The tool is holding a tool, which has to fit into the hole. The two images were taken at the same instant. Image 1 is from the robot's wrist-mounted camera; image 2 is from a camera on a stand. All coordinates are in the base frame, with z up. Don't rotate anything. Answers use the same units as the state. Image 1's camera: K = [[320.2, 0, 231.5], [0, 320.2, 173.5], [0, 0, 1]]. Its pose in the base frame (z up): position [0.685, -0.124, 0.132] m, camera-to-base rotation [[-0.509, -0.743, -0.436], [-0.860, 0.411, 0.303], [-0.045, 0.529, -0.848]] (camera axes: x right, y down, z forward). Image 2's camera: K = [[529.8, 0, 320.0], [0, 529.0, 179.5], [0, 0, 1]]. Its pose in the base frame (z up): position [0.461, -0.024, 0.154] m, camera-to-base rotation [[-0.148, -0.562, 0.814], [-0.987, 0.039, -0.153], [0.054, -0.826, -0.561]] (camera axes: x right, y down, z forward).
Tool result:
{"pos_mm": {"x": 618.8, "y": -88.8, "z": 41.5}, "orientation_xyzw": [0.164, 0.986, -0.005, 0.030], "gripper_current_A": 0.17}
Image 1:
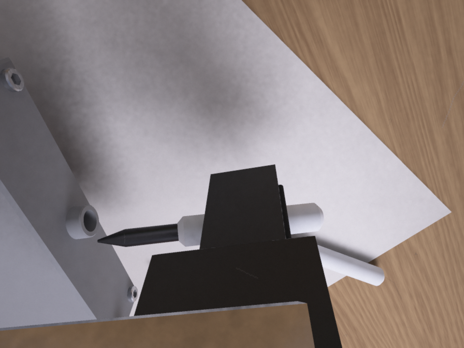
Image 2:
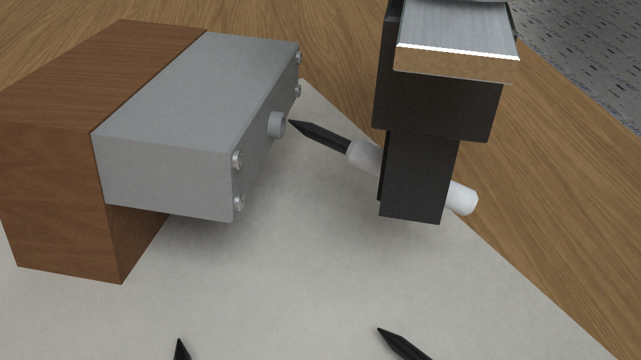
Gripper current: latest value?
0.17 A
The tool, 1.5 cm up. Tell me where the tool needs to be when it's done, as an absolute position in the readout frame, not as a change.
{"x": 618.8, "y": -88.8, "z": 56.5}
